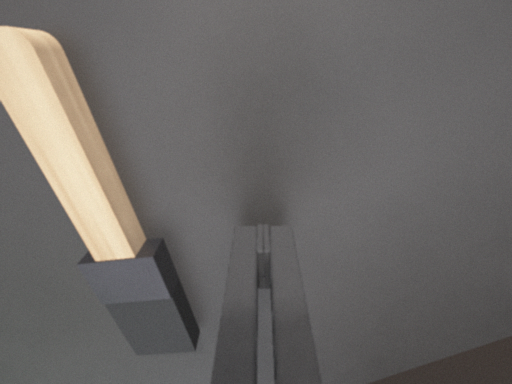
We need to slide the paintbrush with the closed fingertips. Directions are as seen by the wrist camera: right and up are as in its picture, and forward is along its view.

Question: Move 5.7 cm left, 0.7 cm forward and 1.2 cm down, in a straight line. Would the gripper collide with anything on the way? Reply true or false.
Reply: true

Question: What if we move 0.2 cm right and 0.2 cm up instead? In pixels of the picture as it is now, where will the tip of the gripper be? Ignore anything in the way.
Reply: [267, 237]
